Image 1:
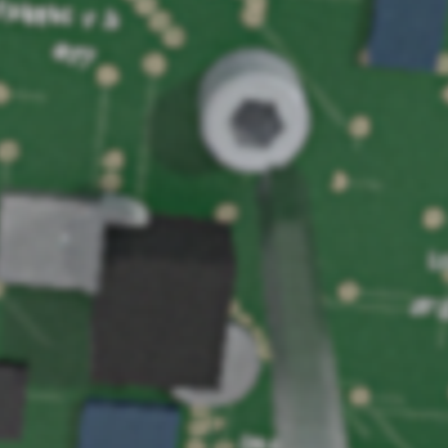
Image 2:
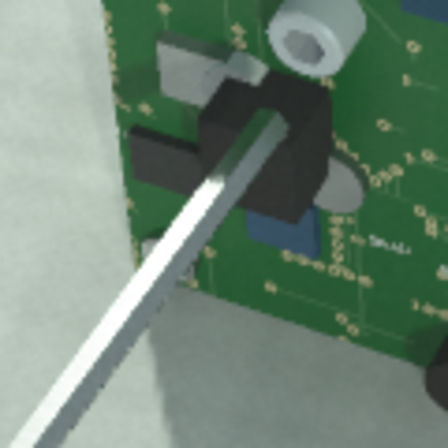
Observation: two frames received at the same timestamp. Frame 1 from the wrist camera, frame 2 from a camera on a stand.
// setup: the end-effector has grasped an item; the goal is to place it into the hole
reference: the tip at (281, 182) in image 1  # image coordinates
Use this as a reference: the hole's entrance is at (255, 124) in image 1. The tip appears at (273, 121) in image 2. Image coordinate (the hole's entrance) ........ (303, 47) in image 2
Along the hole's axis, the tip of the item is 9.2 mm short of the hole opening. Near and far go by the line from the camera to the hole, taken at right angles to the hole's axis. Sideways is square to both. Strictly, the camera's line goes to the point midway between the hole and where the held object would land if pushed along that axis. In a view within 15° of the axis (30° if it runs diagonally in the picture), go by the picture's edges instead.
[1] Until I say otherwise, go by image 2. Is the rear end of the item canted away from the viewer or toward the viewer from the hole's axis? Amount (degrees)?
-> 1.0° away
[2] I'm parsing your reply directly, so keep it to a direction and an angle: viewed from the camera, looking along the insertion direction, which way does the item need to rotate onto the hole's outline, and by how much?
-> clockwise 8.8°
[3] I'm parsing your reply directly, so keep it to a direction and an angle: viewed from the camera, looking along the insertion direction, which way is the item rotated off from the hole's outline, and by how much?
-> counterclockwise 8.8°
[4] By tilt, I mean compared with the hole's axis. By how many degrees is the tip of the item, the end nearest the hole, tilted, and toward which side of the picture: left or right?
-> 2.0° to the right
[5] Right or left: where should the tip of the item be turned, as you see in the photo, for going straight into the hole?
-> left
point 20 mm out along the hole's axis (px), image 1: (277, 232)
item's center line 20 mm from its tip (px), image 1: (295, 302)
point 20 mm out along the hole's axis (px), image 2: (207, 189)
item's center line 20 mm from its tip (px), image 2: (166, 267)
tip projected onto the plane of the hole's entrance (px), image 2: (315, 57)
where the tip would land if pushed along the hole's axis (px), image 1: (271, 135)
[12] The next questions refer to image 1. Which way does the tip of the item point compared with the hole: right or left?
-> Right
